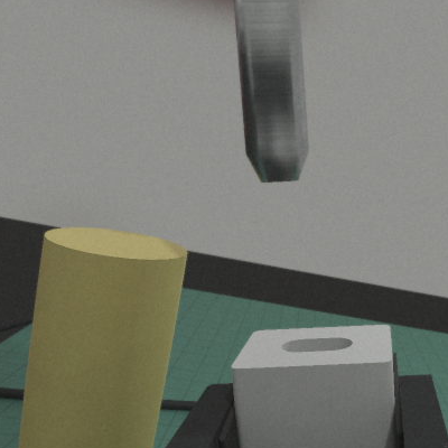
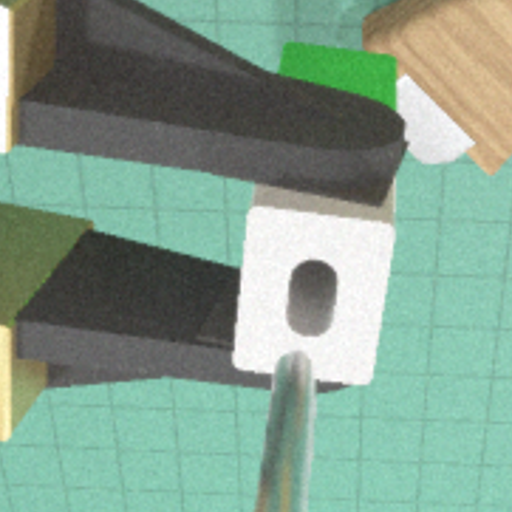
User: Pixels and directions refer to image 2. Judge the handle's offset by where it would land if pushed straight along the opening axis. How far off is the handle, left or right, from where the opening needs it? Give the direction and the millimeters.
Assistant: 0.6 mm left
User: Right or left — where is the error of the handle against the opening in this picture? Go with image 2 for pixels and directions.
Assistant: Left
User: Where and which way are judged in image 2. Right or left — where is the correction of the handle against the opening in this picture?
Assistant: Right
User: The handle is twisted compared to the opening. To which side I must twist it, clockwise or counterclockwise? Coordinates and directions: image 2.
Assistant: Clockwise
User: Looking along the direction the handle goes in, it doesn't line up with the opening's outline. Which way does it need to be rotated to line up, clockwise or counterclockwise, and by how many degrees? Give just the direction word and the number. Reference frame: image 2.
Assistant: clockwise 9.8
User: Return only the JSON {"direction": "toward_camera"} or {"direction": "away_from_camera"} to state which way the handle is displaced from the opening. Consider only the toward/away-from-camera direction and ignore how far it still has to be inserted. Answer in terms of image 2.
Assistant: {"direction": "toward_camera"}
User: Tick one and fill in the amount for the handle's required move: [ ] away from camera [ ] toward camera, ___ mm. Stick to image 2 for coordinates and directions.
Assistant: Away from camera, 3.7 mm
